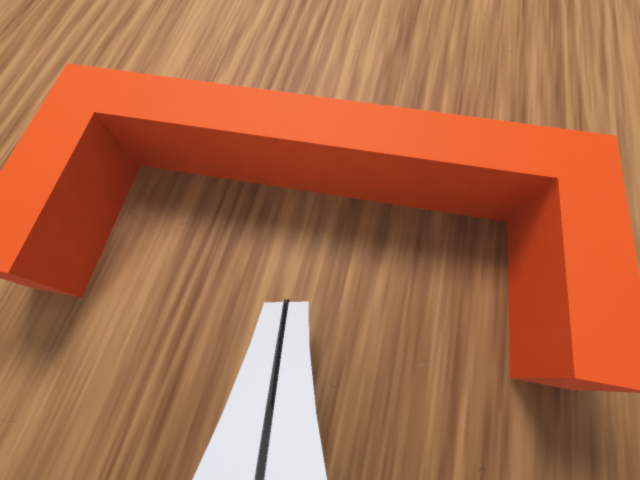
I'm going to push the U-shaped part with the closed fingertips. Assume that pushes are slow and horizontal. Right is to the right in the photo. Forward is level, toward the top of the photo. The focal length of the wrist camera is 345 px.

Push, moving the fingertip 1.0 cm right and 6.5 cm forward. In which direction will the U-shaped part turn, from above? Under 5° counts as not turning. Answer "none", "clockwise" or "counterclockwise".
none
